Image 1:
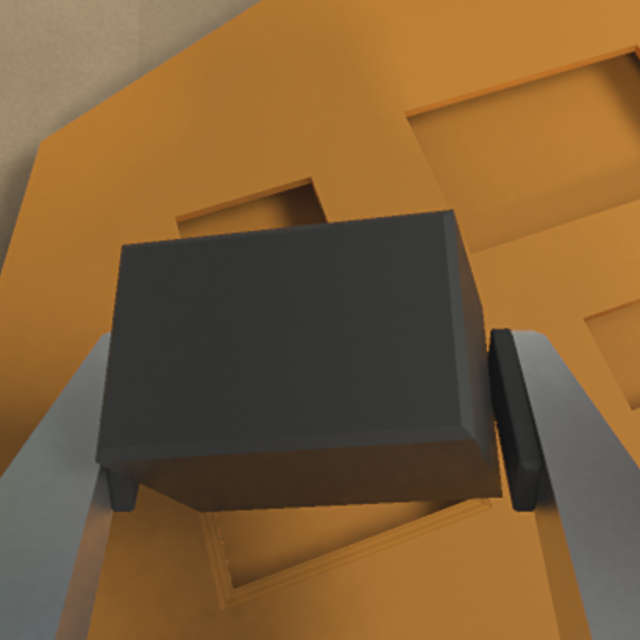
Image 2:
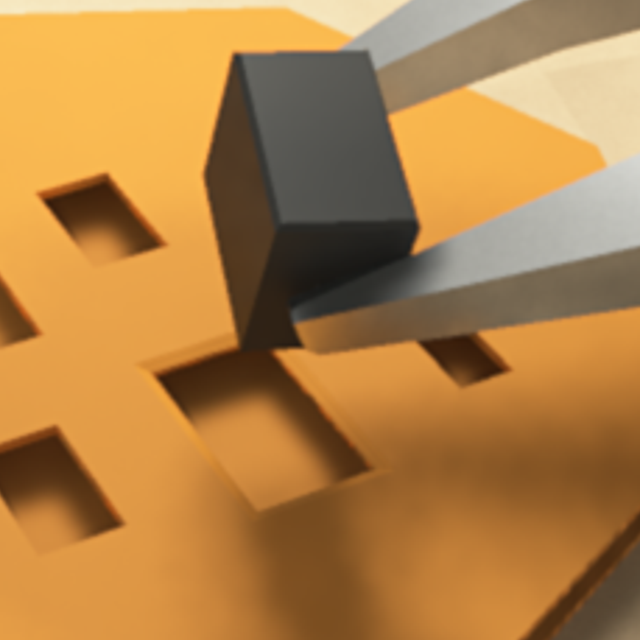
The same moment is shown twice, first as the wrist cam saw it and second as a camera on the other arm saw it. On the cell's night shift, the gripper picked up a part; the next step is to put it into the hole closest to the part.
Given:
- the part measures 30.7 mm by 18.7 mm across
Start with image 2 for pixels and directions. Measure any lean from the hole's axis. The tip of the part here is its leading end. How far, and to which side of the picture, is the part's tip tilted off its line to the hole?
7.0° to the left
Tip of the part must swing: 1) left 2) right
2
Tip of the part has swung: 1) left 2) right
1
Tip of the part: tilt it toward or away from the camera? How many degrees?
Toward, 11.7°
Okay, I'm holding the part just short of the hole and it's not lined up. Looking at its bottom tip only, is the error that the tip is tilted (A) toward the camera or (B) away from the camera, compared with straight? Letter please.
B
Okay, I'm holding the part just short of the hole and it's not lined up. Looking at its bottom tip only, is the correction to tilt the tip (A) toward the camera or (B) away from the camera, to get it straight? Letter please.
A
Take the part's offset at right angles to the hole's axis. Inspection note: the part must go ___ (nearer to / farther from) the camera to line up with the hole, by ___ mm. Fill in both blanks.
Nearer to, 2.3 mm
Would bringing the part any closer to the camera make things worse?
No
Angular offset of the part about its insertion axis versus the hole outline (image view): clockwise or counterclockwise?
clockwise
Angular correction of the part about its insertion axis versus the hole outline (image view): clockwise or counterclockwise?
counterclockwise
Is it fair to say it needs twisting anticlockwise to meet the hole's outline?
Yes
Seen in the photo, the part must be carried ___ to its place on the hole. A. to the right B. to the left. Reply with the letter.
B
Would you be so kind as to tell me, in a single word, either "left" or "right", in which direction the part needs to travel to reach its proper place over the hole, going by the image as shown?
left
